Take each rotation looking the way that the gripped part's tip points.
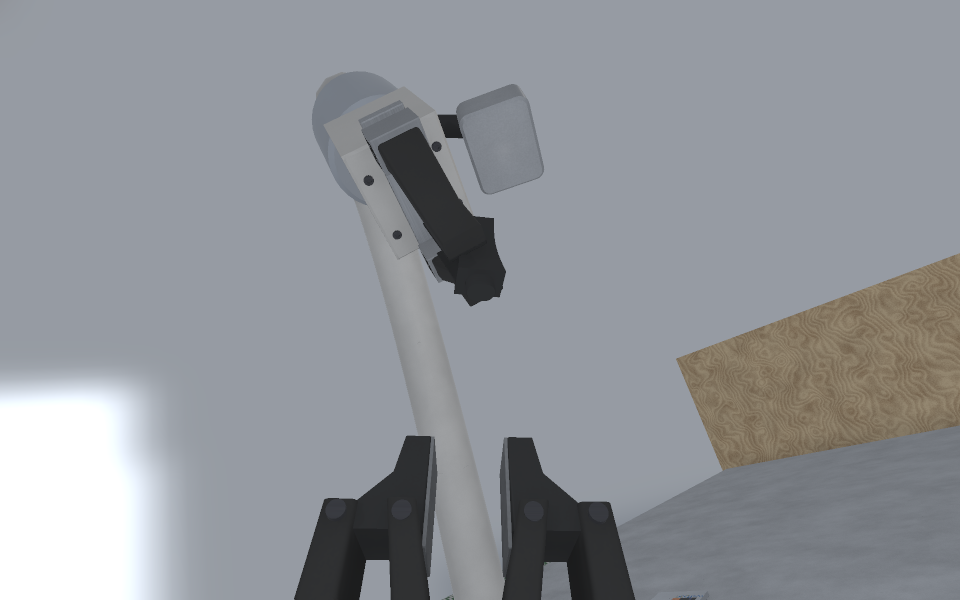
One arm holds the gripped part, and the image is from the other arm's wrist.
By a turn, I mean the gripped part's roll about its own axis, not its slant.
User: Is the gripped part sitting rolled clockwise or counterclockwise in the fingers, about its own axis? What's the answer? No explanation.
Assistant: counterclockwise

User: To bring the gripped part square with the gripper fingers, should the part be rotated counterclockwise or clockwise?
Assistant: clockwise
